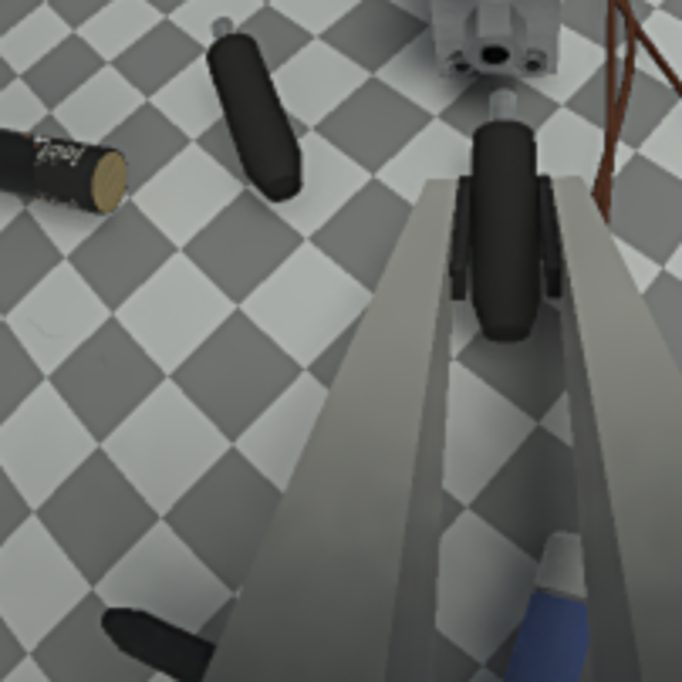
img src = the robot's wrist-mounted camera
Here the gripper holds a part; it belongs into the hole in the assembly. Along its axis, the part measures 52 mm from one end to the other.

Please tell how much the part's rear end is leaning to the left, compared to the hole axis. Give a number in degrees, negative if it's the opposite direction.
0.0

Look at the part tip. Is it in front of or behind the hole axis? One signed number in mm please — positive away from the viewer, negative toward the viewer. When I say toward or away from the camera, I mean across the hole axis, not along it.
9.3

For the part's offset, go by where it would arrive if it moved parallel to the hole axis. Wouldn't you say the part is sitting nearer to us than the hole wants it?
No

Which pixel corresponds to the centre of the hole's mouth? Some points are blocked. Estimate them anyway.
[495, 54]

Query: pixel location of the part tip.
[503, 94]

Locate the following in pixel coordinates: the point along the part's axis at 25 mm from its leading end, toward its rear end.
[504, 200]

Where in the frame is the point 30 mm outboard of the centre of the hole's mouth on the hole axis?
[496, 183]

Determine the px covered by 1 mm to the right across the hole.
5.1

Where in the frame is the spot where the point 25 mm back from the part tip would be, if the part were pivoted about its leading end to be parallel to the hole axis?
[504, 200]

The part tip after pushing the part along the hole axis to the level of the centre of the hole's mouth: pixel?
[503, 84]

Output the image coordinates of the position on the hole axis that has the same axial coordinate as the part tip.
[495, 65]
